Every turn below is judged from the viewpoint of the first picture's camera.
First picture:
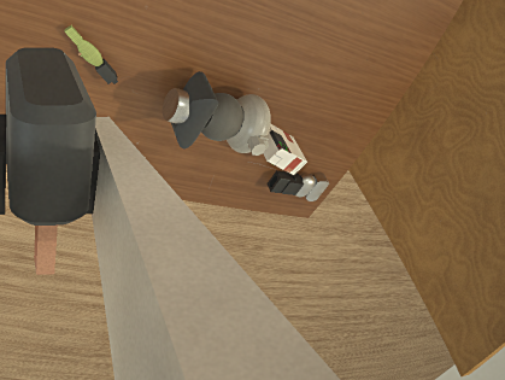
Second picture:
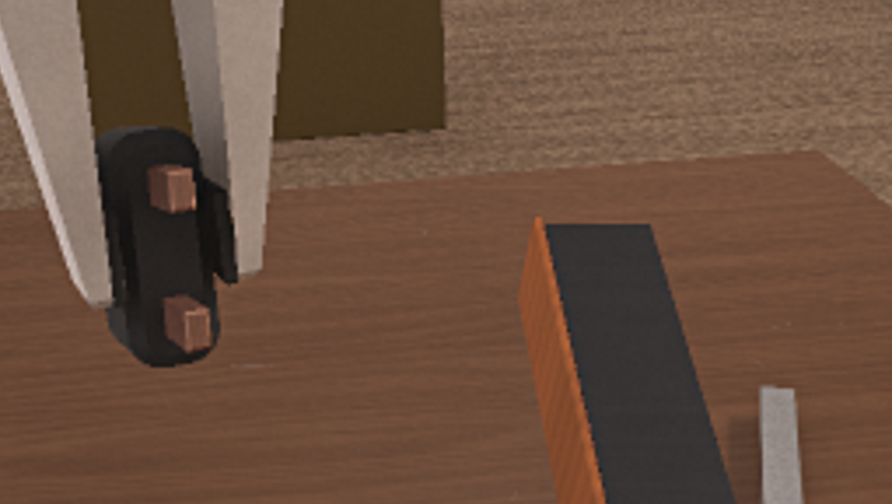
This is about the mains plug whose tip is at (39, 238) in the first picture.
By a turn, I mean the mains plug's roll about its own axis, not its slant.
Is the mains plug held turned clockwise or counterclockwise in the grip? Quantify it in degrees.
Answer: counterclockwise, 2°
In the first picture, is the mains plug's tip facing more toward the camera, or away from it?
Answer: away
